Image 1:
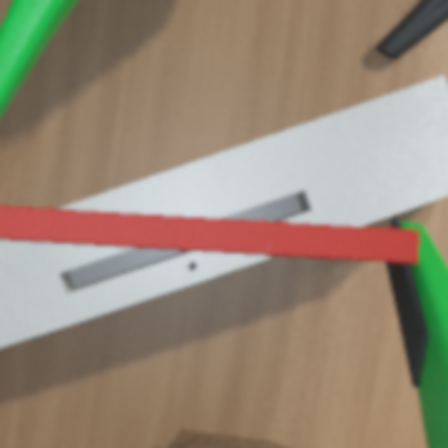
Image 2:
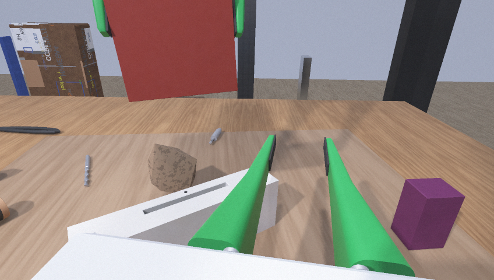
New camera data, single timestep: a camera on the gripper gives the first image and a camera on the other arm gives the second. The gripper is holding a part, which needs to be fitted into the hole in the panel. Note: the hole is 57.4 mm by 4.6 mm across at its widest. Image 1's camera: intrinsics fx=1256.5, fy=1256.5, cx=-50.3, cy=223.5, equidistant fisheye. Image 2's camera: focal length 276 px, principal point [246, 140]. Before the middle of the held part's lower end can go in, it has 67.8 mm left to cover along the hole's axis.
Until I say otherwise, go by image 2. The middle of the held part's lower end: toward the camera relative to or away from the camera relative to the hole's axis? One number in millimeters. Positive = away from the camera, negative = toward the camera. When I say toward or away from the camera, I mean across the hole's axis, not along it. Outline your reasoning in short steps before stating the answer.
Leading end at [185, 95], hole at [188, 196]
Gap along the axis ≈ 67.8 mm
Pushed straight in, it lands at [192, 198]
Its miss has a component of 2.0 px toward the camera
Scale that way ≈ 0.93 px/mm
Offset = 2.0 / 0.93 = 2.2 mm
So: -2.2
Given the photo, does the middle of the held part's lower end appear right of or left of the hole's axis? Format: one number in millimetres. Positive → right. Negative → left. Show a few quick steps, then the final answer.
Leading end at [185, 95], hole at [188, 196]
Gap along the axis ≈ 67.8 mm
Pushed straight in, it lands at [192, 198]
Its miss has a component of 3.7 px right
Scale that way ≈ 1.59 px/mm
Offset = 3.7 / 1.59 = 2.3 mm
So: 2.3
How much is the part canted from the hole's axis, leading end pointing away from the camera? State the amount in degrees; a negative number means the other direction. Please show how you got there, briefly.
If it were straight, the part would be seen about 74° from end-on
It's seen about 73° from end-on
Its back end leans 74 - 73 = 1° toward the camera, so its leading end points away from the camera
So: 1
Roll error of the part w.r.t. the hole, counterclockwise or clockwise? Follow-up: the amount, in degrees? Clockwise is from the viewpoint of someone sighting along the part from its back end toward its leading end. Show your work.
Across its leading end, its midline runs from [129, 101] to [237, 89]
Matched to the hole, that would run from [130, 107] to [230, 85]
So it's rolled about 22° clockwise
So: 22° clockwise
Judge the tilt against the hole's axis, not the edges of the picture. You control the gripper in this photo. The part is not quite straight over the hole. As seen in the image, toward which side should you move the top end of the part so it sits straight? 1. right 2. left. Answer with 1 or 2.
1
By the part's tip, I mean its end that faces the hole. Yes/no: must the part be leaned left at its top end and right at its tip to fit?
no
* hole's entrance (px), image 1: [184, 242]
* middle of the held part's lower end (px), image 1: [170, 237]
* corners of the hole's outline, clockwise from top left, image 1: [59, 274], [304, 190], [310, 210], [65, 293]
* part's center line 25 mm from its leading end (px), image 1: [181, 236]
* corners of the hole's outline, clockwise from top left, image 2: [142, 209], [225, 181], [229, 184], [144, 214]
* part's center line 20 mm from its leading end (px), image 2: [179, 57]
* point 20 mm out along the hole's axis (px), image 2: [186, 169]
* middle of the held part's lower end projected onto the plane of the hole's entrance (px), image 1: [174, 232]
